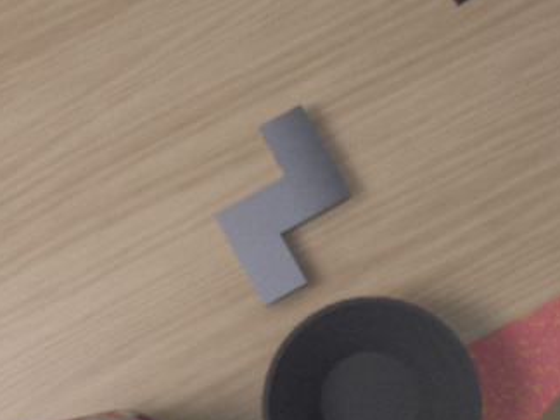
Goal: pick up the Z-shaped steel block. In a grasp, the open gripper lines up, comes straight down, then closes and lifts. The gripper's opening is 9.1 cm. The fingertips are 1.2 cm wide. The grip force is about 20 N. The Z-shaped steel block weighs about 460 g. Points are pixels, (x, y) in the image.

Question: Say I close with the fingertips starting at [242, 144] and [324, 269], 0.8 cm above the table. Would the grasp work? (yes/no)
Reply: yes
